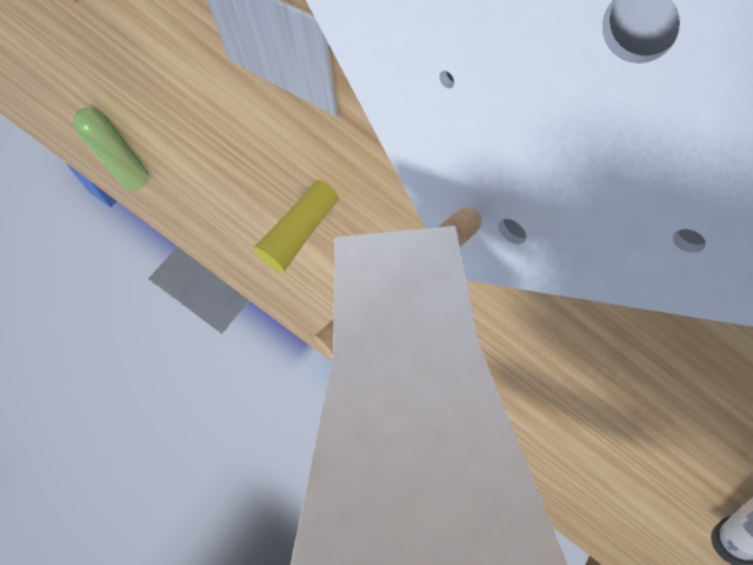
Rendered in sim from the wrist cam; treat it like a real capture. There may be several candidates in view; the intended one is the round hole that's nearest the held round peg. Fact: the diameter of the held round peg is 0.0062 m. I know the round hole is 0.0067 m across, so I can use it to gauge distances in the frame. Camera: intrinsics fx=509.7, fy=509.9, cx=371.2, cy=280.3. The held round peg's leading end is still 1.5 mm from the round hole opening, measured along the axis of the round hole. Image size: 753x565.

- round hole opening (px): (512, 231)
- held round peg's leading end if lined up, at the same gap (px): (508, 236)
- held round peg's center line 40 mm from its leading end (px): (336, 338)
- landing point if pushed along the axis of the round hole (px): (480, 208)
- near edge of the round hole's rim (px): (519, 224)
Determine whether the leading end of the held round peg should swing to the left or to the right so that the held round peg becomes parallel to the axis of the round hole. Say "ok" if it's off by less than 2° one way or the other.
left
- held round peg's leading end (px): (476, 212)
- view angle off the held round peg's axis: 58.2°
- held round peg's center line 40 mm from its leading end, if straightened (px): (348, 345)
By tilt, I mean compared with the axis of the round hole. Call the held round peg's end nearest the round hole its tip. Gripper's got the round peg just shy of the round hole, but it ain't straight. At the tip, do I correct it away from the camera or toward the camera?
Away
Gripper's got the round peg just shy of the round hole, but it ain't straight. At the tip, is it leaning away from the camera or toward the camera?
Toward
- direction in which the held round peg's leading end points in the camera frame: [0.72, -0.63, 0.31]
